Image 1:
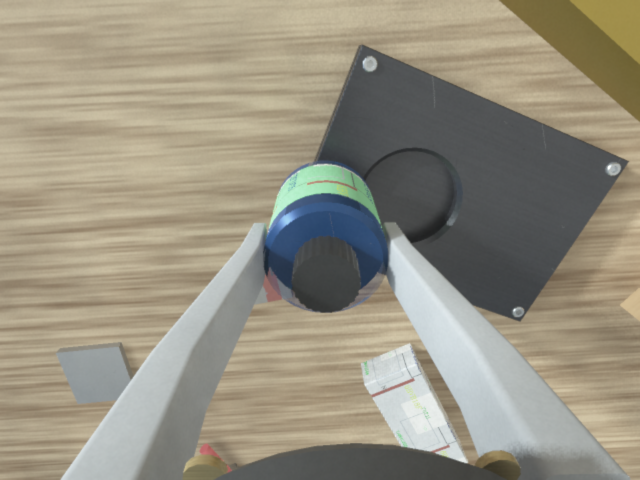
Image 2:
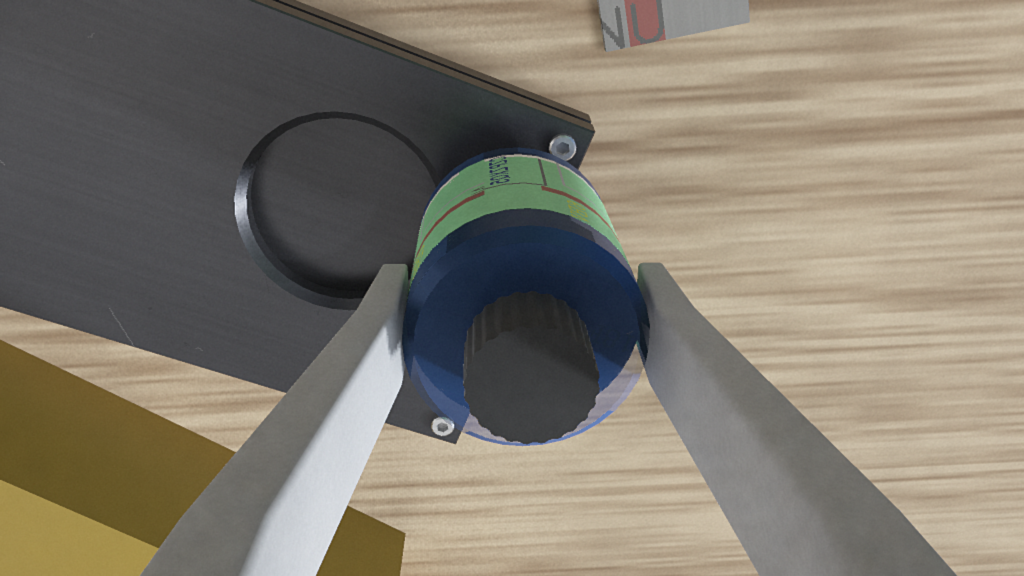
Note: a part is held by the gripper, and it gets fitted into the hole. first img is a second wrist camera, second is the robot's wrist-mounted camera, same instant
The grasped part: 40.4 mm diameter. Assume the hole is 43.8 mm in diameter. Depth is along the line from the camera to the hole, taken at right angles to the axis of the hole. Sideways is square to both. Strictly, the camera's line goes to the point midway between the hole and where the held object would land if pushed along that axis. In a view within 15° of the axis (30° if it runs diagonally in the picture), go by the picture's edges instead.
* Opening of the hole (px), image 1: [409, 200]
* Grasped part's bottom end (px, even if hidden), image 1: [324, 205]
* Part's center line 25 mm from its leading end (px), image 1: [325, 230]
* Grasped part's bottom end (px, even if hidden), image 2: [514, 236]
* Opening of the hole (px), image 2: [342, 216]
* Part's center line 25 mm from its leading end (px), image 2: [519, 283]
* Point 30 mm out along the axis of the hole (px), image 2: [317, 274]
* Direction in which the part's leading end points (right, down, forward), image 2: [-0.04, -0.41, 0.91]
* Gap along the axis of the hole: 9 mm
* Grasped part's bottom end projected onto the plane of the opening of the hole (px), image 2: [513, 220]
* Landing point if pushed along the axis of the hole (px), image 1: [323, 198]
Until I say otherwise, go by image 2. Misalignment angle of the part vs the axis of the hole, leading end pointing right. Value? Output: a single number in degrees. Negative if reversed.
-1
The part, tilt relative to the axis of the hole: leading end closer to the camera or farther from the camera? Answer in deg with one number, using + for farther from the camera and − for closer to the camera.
+3
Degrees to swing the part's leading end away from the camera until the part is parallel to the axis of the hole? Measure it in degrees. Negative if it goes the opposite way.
-3
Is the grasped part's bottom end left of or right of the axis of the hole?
Right
